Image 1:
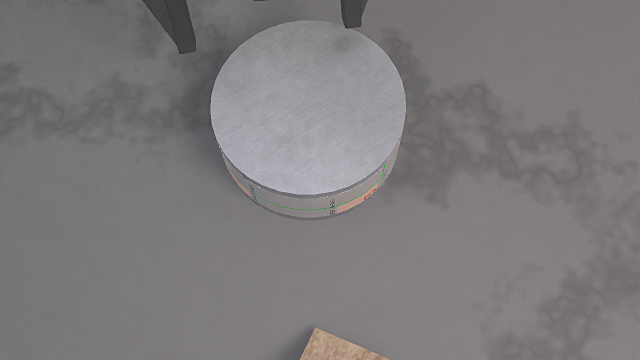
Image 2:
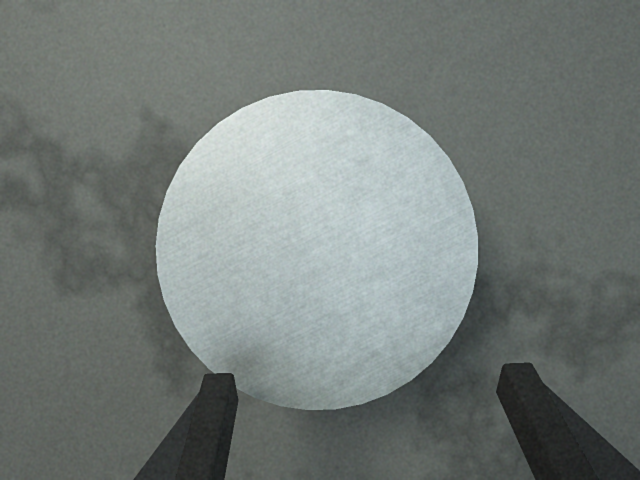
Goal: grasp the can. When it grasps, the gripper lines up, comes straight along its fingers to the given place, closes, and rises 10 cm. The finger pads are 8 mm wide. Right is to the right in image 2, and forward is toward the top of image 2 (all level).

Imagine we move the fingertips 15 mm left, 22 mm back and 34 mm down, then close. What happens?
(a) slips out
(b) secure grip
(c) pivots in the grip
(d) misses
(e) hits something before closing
d
